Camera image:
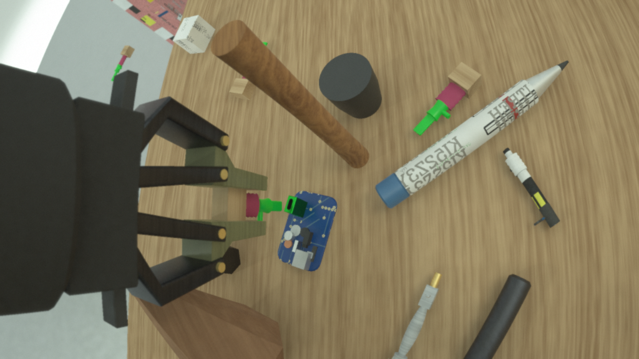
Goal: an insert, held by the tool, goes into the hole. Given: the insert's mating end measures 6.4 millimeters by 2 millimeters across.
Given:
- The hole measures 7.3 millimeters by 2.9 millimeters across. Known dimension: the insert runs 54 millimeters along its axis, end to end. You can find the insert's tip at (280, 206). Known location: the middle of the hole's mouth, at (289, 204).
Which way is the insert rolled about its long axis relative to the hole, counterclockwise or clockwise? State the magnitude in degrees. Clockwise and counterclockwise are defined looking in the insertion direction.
Unclear from this view: probably between 11° clockwise and 16° counterclockwise. I'd look again from closer, or from another side.
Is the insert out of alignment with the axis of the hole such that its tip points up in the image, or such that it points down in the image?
up
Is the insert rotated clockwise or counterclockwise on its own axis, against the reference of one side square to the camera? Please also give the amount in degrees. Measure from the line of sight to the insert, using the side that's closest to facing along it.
Hard to tell from this view: probably between 19° clockwise and 9° counterclockwise. A closer look or another angle would help.
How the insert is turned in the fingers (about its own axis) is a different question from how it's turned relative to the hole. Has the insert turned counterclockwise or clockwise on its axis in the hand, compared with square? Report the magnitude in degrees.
Unclear from this view: probably between 20° clockwise and 8° counterclockwise. I'd look again from closer, or from another side.
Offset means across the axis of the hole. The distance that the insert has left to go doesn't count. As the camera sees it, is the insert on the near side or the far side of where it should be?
the far side
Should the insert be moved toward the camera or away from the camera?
toward the camera
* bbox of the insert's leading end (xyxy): [279, 201, 282, 211]
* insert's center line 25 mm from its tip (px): (255, 205)
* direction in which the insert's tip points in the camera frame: [0.47, 0.08, 0.88]
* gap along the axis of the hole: 6.2 mm
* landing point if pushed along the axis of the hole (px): (286, 208)
